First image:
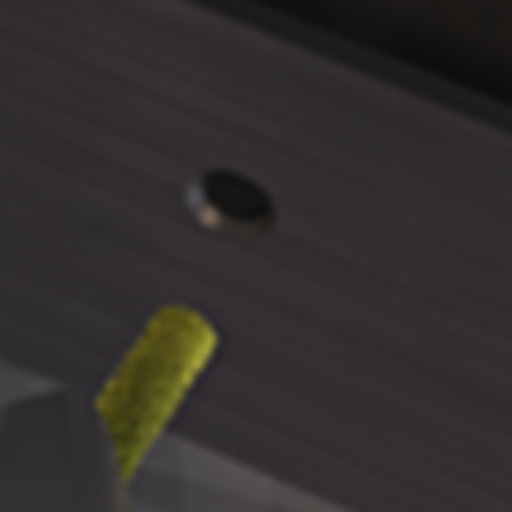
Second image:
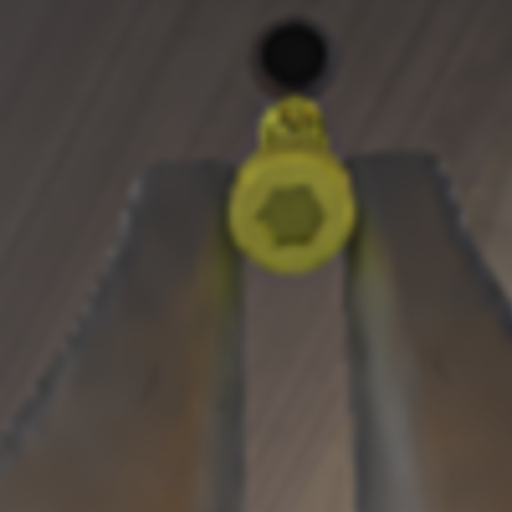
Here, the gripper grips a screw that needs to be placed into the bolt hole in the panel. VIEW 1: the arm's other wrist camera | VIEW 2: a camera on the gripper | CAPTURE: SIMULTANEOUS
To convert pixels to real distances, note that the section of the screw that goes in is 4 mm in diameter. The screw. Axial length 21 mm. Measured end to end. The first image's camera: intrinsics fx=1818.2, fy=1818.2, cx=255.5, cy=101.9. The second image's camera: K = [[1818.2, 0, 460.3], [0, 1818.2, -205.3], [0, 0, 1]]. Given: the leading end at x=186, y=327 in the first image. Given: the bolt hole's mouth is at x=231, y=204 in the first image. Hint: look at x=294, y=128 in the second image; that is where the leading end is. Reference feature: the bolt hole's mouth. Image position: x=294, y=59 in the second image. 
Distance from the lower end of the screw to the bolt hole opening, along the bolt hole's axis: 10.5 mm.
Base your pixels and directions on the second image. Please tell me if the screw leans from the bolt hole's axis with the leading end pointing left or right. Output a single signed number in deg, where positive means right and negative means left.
1
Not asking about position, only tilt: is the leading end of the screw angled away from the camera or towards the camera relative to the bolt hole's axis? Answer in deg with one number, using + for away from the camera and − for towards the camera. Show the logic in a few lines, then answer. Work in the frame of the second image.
If it were straight, the screw would be seen about 20° from end-on
It's seen about 12° from end-on
Its tail end leans 20 - 12 = 8° towards the camera, so its leading end points away from the camera
=> 8
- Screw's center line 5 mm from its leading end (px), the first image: x=145, y=390
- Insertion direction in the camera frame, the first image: [0.34, -0.64, 0.68]
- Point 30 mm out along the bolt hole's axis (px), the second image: x=301, y=238
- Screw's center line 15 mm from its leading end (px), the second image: x=292, y=188
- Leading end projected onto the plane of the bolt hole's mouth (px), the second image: x=292, y=75
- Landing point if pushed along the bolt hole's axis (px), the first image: x=247, y=206
